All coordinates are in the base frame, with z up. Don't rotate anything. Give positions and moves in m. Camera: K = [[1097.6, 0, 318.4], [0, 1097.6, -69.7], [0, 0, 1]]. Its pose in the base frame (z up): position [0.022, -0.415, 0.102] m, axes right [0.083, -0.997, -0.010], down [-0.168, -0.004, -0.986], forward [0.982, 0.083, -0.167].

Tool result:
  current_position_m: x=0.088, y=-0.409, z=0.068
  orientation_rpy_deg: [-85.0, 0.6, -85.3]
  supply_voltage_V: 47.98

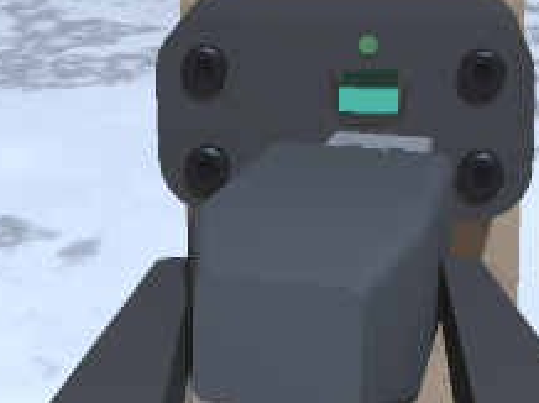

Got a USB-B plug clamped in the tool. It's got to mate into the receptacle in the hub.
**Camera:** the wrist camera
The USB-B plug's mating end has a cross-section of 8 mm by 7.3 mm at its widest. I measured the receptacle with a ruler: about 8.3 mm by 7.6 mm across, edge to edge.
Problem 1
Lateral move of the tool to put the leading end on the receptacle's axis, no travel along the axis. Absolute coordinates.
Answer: x=0.088, y=-0.407, z=0.066
